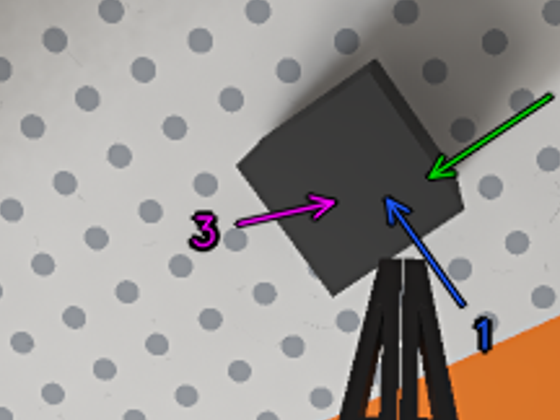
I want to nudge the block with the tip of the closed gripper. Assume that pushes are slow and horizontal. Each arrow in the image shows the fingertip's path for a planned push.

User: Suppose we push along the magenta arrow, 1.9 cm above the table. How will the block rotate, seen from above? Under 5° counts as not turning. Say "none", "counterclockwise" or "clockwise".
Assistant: counterclockwise
